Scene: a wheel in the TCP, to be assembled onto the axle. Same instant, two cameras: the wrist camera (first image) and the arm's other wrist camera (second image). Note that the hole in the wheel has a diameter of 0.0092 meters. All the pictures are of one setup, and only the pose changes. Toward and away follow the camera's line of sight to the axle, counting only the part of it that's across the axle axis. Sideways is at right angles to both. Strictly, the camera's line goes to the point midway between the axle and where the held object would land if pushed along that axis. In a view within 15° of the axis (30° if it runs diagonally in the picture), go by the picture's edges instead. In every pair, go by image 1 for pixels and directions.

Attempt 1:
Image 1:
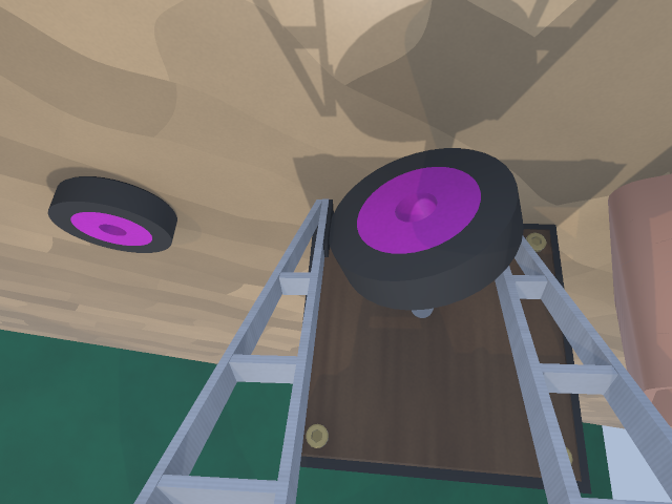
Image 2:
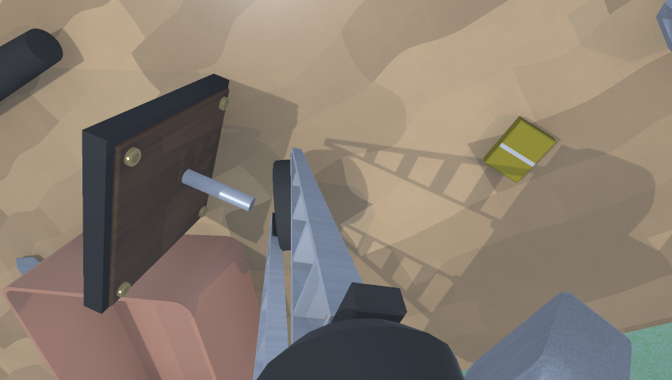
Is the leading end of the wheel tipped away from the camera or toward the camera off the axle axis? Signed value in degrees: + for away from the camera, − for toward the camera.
-14.5
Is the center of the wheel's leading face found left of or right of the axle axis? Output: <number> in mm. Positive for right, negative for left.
-4
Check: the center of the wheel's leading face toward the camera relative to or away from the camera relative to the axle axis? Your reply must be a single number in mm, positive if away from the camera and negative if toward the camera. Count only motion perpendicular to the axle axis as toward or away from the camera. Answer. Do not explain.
+2
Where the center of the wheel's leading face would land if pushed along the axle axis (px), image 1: [422, 257]
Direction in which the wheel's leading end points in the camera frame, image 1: [0.39, 0.67, 0.63]

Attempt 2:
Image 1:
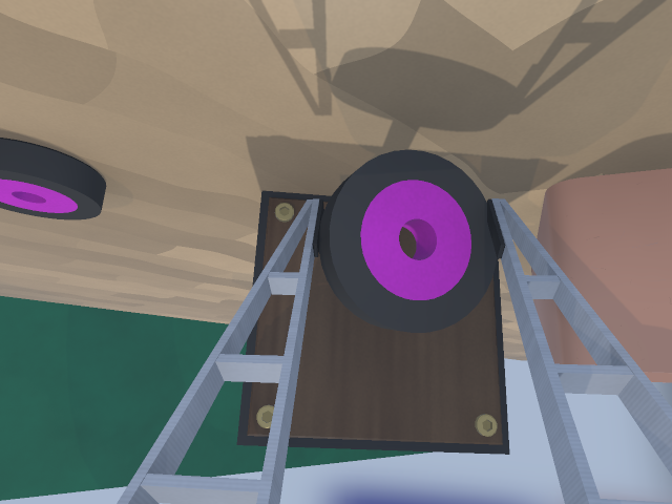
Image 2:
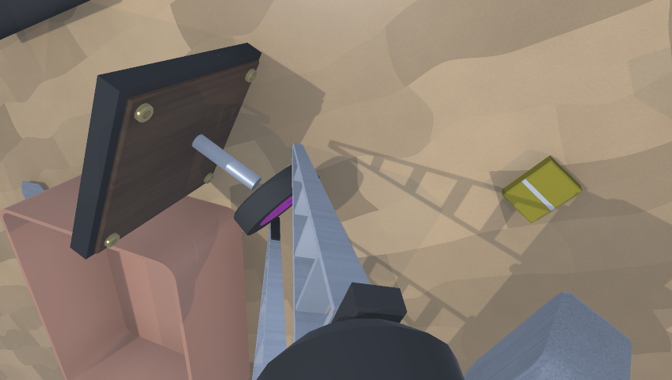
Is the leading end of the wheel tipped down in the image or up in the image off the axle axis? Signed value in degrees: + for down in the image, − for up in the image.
-9.0
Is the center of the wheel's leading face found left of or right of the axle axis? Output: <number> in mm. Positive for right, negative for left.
+1
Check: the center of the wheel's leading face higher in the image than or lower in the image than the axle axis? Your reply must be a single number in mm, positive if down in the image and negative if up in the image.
-3
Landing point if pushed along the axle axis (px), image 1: [394, 251]
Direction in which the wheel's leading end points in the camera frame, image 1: [-0.28, 0.11, 0.95]

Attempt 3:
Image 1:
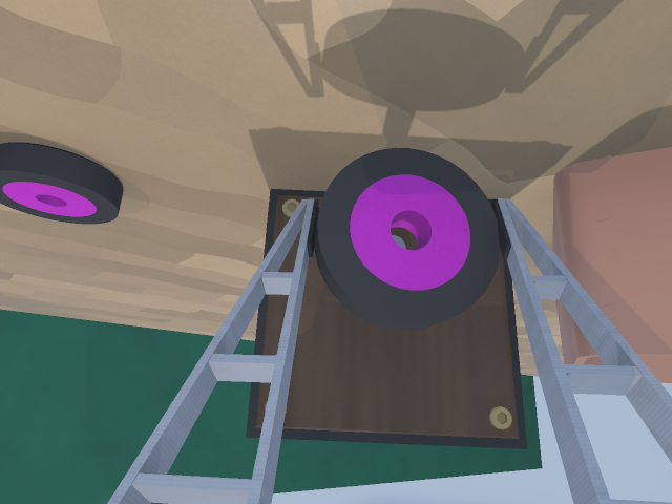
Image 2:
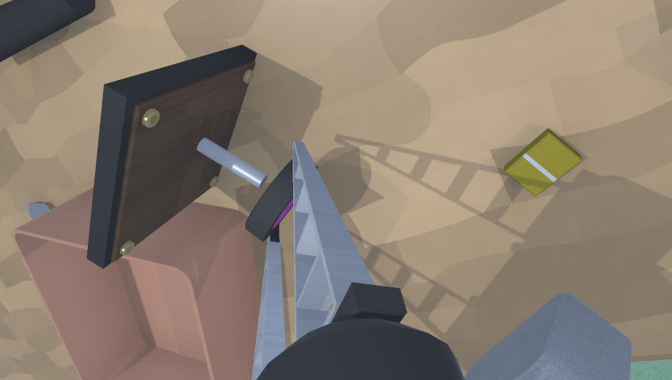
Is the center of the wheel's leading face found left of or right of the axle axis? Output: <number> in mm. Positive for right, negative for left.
+1
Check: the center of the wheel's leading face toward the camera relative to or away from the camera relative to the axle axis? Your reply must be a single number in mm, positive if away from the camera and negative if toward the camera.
-1
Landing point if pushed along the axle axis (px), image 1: [395, 252]
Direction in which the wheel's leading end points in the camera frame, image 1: [-0.13, 0.31, 0.94]

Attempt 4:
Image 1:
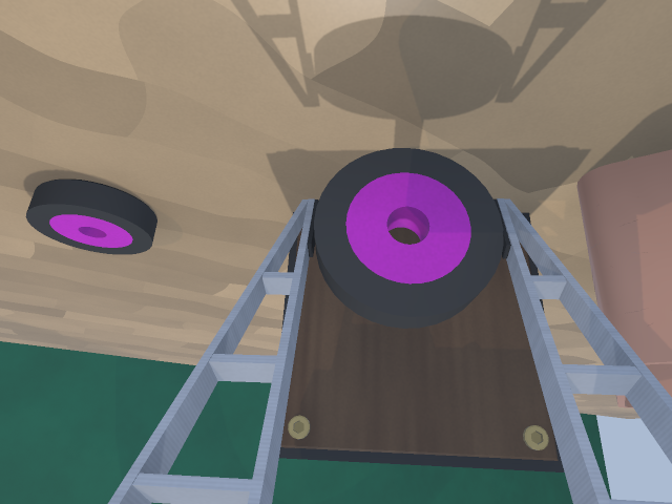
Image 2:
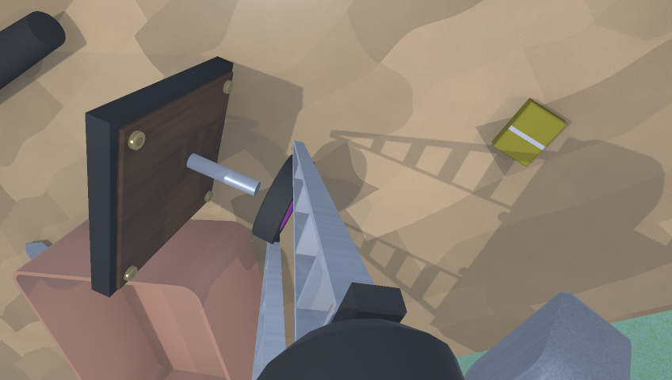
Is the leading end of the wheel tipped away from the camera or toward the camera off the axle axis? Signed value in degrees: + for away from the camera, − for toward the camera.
-1.0
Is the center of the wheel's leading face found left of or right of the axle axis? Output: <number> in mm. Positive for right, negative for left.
-2
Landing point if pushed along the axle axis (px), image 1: [400, 257]
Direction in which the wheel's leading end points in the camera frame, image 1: [0.00, 0.41, 0.91]

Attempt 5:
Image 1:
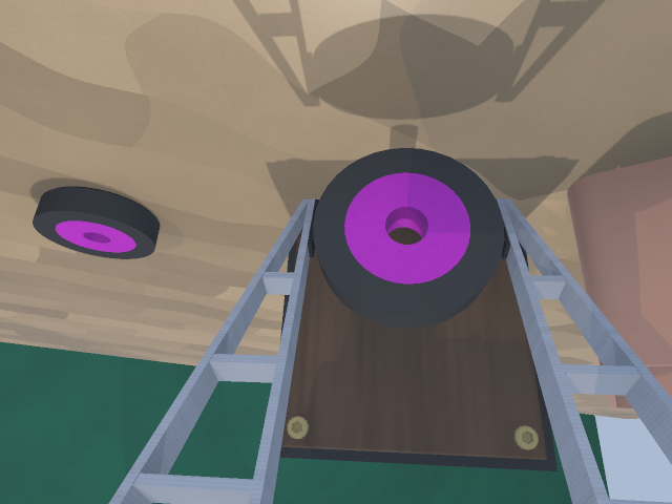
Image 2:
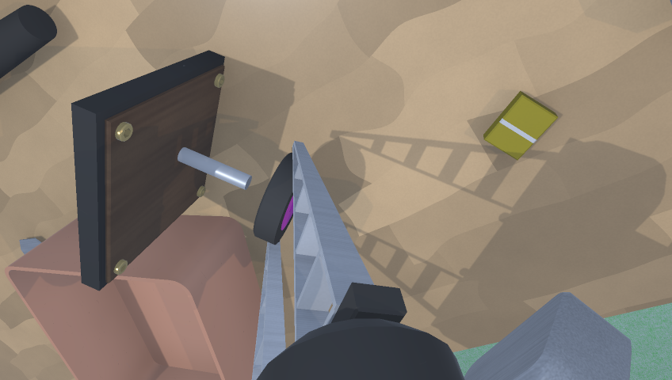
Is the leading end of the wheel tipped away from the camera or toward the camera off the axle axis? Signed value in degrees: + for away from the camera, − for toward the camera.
0.0
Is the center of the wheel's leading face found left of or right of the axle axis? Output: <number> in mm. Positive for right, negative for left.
0
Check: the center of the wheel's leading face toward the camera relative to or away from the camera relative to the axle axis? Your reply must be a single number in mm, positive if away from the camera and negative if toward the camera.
0
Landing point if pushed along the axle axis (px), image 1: [400, 264]
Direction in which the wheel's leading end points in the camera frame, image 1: [0.08, 0.40, 0.91]
